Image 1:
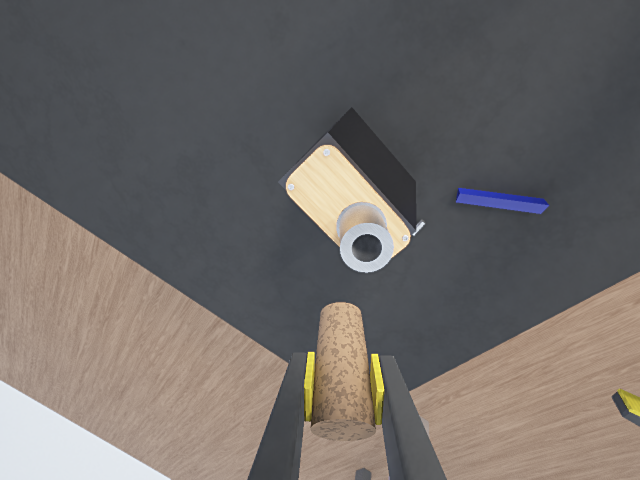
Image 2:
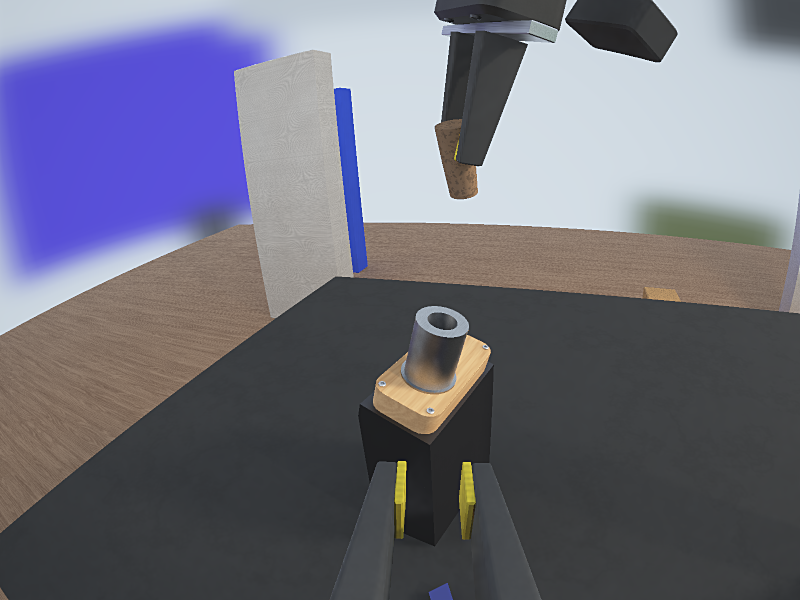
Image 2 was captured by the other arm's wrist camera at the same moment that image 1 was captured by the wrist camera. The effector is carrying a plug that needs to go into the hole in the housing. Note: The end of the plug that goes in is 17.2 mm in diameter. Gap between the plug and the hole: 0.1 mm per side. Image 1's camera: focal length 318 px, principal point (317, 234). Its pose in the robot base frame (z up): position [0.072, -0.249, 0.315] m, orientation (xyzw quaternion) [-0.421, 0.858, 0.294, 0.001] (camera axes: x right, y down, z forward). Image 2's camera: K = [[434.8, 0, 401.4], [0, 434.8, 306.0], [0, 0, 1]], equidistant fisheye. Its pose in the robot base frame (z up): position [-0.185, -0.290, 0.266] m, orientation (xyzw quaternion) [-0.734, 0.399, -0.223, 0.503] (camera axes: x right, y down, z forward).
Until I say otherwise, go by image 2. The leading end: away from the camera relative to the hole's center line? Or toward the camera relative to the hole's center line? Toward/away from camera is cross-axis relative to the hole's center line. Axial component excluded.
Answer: away

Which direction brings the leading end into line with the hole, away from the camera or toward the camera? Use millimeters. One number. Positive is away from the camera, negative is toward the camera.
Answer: -15.4

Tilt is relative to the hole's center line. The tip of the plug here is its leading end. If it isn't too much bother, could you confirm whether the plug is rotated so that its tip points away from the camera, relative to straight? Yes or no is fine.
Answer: Yes

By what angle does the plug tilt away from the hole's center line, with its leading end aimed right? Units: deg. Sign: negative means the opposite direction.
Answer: 19

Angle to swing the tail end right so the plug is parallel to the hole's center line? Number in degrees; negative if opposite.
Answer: 19

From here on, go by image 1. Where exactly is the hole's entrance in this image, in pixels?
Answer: (366, 248)

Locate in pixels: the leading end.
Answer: (340, 314)

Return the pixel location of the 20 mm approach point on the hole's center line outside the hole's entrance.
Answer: (370, 263)

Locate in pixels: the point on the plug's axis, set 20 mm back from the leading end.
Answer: (341, 367)

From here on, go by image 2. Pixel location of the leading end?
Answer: (463, 193)

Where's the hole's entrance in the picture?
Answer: (442, 321)

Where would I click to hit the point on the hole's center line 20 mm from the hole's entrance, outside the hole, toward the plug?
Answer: (450, 290)

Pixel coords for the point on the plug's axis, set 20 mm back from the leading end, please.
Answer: (458, 157)

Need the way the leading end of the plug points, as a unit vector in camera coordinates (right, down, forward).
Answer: [0.20, 0.77, 0.60]

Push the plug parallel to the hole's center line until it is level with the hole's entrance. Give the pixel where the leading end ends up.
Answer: (437, 305)

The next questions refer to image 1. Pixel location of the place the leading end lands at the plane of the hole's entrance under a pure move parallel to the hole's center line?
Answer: (338, 244)

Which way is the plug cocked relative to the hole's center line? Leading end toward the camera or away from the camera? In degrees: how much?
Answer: 22° toward
